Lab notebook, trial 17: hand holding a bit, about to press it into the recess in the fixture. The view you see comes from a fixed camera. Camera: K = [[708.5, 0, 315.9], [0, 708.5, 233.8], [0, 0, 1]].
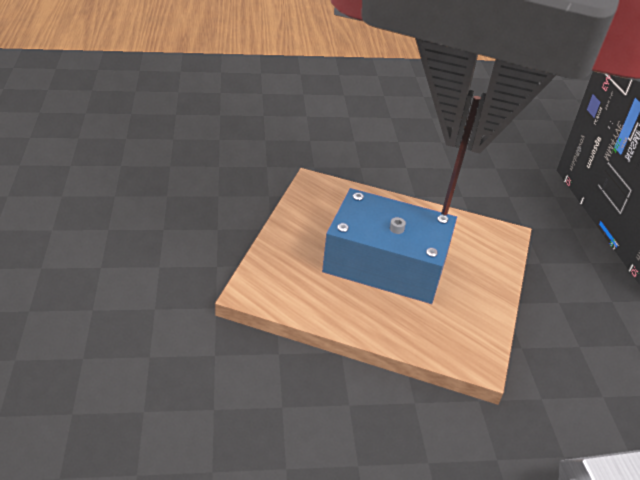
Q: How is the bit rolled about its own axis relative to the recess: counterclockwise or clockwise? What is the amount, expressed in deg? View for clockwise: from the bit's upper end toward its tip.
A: Hard to tell from this view: probably between 18° clockwise and 31° counterclockwise. A closer look or another angle would help.
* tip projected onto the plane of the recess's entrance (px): (443, 217)
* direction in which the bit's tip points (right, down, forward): [-0.10, 0.74, 0.66]
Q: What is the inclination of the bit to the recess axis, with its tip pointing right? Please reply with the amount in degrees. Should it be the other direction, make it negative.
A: -1
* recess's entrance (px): (398, 222)
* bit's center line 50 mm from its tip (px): (473, 111)
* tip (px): (444, 213)
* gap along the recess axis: 1.9 mm
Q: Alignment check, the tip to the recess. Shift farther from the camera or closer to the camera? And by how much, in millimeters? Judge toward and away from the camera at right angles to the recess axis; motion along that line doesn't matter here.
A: closer, 9.5 mm
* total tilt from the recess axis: 1°
